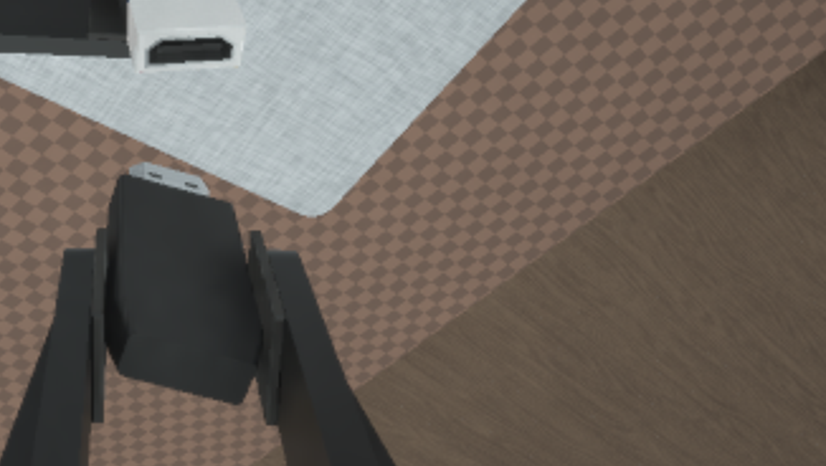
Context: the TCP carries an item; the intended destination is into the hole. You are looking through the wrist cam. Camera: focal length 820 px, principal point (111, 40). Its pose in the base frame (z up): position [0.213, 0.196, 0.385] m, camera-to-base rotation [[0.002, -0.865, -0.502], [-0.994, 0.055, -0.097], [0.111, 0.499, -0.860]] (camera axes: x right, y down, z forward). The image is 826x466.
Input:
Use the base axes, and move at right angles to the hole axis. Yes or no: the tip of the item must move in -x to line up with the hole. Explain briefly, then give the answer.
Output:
Move right ≈ 9.6 mm, along [0.26, -0.96, 0.02]
Move away from the camera ≈ -15.3 mm, along [-0.96, -0.26, -0.13]
x: 9.6 × 0.26 + -15.3 × -0.96 = 17.2 mm
So: no
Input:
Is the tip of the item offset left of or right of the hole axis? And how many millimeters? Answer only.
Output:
left, 9.6 mm
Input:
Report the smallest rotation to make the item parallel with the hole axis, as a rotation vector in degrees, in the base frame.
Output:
[8, -19, 1]
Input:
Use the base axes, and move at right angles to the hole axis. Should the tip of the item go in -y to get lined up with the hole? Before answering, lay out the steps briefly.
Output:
Move right ≈ 9.6 mm, along [0.26, -0.96, 0.02]
Move away from the camera ≈ -15.3 mm, along [-0.96, -0.26, -0.13]
y: 9.6 × -0.96 + -15.3 × -0.26 = -5.2 mm
So: yes
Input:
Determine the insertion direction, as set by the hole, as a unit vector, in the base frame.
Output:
[0.13, 0.01, -0.99]
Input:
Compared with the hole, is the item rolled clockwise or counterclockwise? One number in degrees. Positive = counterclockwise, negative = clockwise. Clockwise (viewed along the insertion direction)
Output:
-16
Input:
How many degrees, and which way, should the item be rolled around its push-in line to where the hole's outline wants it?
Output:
16° counterclockwise.
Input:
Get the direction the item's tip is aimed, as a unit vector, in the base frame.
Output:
[-0.21, -0.13, -0.97]
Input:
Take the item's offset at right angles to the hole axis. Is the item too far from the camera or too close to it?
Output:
Too far from the camera, by 15.3 mm.
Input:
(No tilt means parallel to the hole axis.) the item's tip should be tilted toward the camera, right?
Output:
yes
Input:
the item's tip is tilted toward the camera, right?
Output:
no
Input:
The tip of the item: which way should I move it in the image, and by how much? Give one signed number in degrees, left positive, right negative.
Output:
3°
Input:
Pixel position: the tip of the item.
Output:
(168, 180)
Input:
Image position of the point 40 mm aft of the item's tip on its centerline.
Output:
(183, 333)
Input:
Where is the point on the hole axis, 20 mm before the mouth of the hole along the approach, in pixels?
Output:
(217, 132)
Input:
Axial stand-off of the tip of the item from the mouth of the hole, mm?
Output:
13.0 mm
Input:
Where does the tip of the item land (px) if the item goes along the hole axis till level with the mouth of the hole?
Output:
(155, 127)
